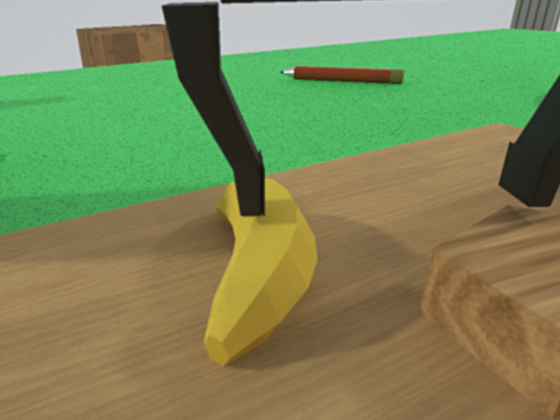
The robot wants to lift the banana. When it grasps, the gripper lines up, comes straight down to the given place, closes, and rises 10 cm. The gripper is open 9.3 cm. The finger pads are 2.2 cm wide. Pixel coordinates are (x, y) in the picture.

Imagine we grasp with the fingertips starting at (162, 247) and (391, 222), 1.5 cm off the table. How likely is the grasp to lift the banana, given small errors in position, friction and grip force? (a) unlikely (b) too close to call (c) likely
b
